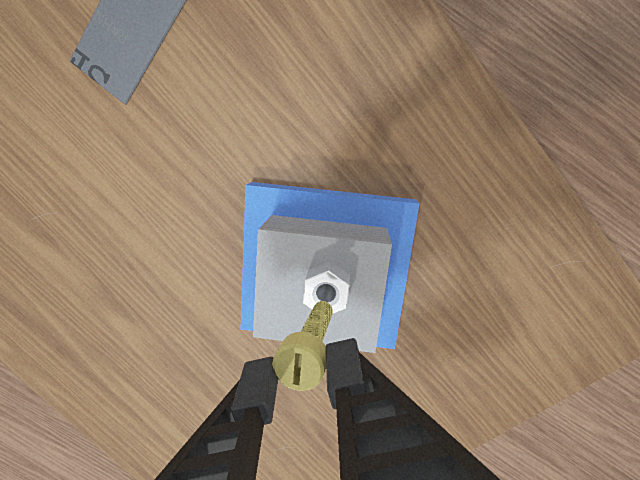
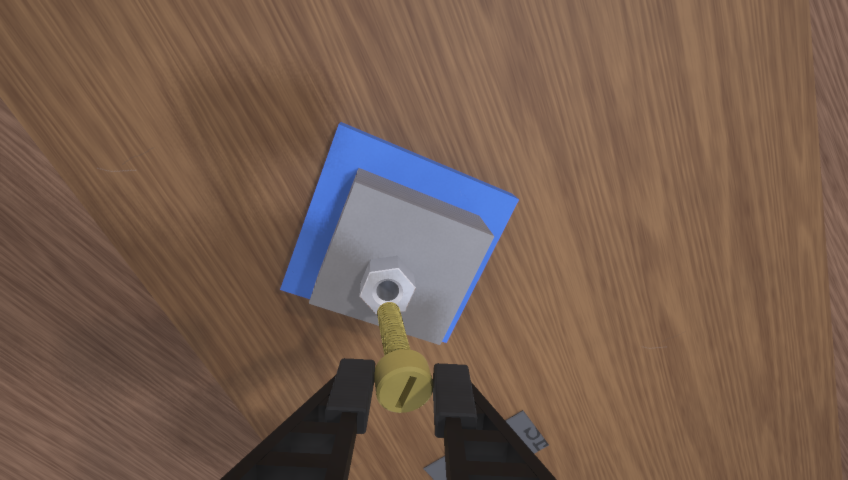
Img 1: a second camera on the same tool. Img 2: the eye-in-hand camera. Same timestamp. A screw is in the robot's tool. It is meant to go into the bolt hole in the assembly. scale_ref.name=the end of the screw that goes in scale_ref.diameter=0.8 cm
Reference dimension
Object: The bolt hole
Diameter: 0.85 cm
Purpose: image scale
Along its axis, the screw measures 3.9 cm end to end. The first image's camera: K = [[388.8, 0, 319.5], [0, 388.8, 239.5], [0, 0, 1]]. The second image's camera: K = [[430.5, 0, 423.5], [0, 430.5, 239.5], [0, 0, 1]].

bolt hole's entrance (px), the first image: x=325, y=294
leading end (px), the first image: x=323, y=310
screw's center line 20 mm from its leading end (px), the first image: x=311, y=336
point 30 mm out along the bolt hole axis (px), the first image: x=319, y=331
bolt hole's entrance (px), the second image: x=387, y=292
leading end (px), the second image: x=388, y=311
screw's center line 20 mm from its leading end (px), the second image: x=396, y=347
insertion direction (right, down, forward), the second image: [-0.09, -0.35, 0.93]
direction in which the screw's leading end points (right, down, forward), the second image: [-0.19, -0.39, 0.90]
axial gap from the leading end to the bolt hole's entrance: 13.8 mm
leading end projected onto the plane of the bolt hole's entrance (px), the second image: x=387, y=292
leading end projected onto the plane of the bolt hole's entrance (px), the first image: x=325, y=294
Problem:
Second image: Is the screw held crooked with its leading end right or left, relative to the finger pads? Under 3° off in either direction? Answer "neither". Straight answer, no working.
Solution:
left
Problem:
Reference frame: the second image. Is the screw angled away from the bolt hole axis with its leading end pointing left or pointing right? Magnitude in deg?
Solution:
6° left
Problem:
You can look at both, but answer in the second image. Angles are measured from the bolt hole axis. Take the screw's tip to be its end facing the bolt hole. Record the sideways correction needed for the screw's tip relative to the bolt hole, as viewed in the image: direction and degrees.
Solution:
Right, 6°
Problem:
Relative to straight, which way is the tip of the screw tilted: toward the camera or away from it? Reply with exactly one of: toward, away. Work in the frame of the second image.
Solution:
toward
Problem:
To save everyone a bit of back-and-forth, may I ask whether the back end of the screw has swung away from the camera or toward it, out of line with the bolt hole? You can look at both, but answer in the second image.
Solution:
Away
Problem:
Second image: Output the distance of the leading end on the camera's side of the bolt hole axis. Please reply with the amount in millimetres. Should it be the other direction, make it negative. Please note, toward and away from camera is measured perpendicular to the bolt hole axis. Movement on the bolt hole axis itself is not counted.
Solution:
0.0
